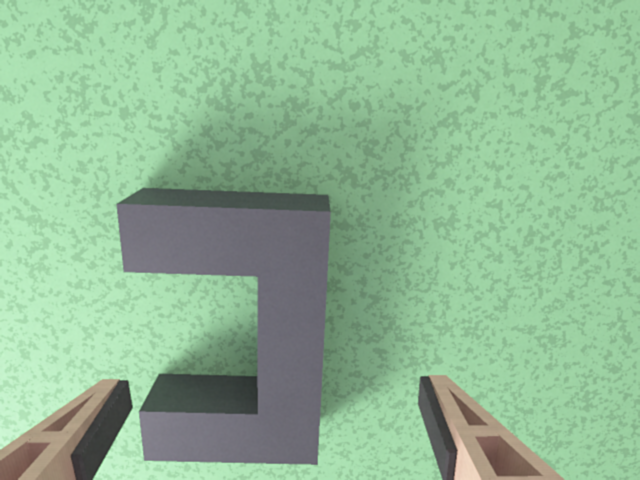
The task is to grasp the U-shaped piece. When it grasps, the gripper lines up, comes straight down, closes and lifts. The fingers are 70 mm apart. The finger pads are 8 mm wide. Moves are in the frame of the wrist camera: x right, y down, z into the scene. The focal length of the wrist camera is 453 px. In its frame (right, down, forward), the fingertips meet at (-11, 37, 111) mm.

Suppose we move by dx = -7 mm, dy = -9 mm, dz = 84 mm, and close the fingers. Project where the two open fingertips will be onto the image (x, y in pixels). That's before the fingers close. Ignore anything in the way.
(197, 304) and (359, 302)

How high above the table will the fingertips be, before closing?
13 mm

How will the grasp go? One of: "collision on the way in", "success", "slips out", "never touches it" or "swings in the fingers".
success
